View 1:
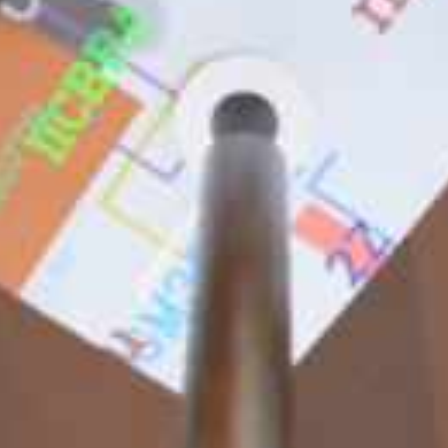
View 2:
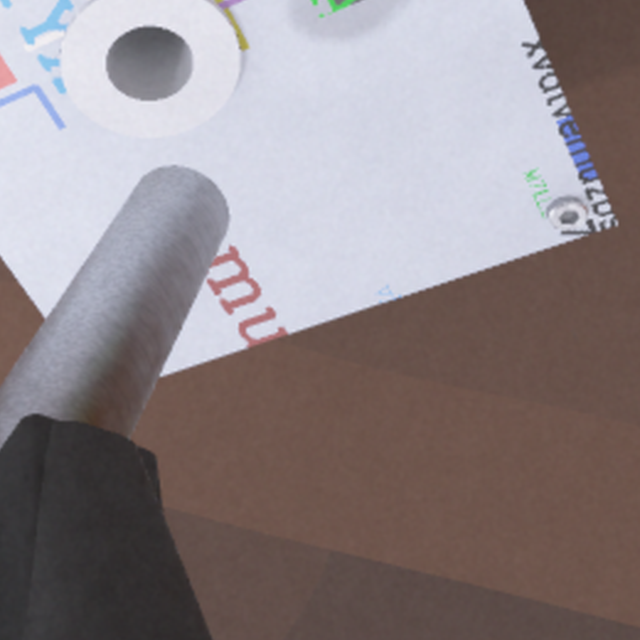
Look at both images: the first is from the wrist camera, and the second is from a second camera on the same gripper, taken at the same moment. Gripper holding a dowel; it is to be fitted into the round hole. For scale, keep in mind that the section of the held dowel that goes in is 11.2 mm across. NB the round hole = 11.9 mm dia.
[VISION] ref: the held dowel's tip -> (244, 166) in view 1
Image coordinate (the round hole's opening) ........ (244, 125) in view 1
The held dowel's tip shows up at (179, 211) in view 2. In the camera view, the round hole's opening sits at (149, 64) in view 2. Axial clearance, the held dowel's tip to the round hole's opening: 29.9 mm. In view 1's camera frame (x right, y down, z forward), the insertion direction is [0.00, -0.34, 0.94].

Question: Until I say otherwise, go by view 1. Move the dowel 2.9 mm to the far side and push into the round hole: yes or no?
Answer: No. Tilt the dowel's tail end 20.4° to the near side, pivoting on its tip. Then make that move, and slide it straight in.

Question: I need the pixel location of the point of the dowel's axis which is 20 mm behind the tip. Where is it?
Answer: (241, 280)

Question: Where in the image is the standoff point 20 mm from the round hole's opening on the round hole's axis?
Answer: (244, 163)

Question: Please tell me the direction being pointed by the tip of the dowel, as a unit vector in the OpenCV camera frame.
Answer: [0.02, -0.64, 0.77]

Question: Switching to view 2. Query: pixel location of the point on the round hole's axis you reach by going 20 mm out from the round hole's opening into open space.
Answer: (154, 149)

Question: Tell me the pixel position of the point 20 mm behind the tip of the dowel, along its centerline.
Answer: (127, 302)

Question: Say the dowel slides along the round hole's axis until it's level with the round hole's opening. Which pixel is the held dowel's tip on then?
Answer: (168, 73)

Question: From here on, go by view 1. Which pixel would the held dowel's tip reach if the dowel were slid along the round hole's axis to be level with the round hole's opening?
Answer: (244, 108)

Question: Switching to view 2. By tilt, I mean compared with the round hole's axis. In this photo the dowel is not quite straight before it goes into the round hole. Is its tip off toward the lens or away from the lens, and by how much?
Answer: Away from the lens, 12.0°

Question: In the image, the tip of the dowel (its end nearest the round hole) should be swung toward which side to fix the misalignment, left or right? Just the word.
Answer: left

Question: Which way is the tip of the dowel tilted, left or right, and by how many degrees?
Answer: Right, 16.7 degrees
